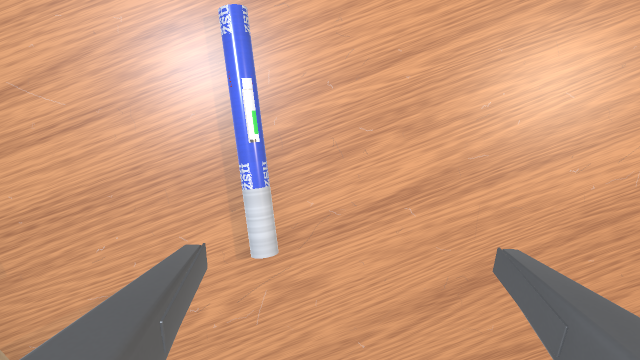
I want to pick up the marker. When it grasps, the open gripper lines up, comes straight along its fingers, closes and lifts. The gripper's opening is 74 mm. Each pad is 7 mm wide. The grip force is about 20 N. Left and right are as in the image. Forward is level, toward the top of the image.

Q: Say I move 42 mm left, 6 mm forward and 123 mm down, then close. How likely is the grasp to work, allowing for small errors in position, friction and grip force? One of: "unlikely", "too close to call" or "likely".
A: too close to call

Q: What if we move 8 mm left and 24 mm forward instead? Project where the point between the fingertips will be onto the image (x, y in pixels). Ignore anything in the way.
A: (320, 164)

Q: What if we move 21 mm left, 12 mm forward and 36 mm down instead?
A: (281, 193)
